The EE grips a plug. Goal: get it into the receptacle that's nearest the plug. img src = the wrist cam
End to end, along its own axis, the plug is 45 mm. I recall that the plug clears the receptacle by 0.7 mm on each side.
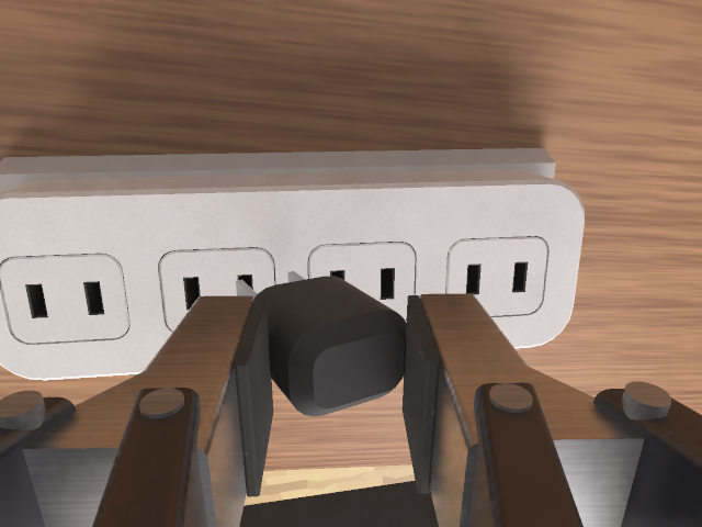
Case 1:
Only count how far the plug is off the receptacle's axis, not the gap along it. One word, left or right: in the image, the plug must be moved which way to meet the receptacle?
left
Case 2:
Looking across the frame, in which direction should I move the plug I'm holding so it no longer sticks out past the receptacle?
To the left.
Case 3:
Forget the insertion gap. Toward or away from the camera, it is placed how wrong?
Too much toward the camera
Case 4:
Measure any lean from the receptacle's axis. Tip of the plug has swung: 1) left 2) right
1
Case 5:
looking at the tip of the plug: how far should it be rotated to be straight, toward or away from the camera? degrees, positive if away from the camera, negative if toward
-5°
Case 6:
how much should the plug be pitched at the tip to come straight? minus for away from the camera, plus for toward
+5°
